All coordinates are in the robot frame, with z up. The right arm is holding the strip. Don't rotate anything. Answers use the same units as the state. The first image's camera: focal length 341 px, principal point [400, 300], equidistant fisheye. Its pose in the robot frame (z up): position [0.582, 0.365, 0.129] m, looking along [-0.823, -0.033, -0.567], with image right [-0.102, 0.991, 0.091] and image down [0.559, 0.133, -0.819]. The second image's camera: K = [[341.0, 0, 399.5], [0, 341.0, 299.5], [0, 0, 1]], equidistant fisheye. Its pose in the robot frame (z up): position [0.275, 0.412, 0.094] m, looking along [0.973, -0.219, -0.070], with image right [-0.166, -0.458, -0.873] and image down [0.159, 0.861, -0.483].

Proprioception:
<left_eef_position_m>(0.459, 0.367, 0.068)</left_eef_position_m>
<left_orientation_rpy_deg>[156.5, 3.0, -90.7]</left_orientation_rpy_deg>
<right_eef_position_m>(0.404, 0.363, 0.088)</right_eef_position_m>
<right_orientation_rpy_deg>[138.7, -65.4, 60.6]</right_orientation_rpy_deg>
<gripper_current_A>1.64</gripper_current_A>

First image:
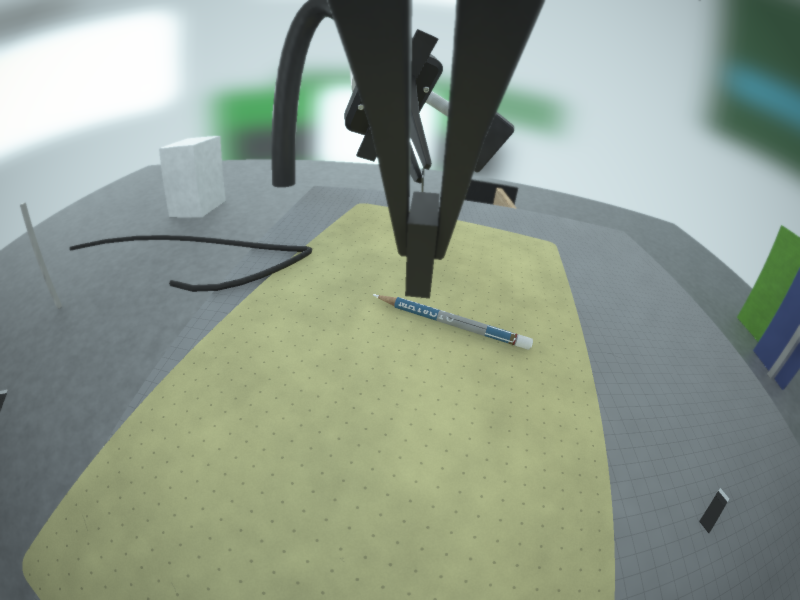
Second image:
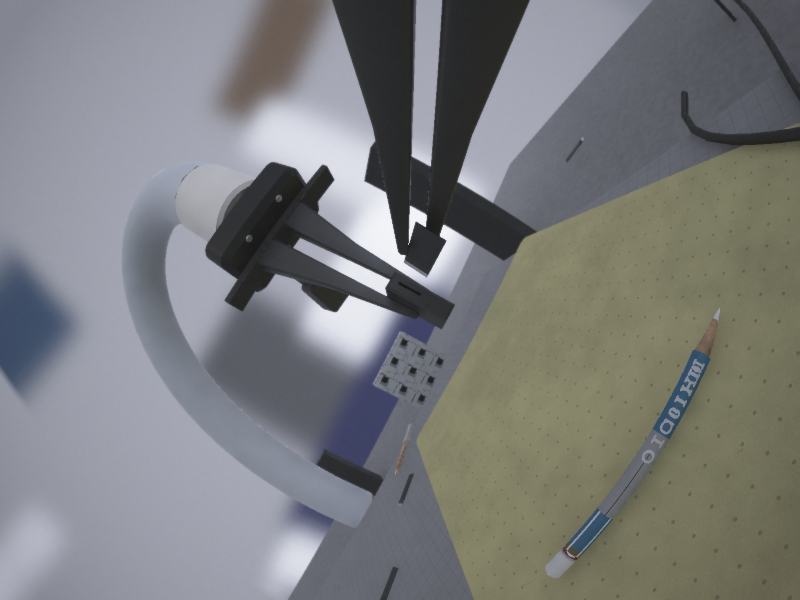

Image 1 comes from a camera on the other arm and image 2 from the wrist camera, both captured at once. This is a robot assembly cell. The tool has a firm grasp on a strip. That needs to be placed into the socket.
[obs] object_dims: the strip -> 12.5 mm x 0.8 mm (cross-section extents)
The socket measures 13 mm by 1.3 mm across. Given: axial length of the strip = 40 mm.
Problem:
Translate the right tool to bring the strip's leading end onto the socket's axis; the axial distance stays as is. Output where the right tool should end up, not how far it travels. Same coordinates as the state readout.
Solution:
(0.404, 0.365, 0.090)
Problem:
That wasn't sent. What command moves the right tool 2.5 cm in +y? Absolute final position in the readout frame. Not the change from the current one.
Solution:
(0.404, 0.388, 0.088)
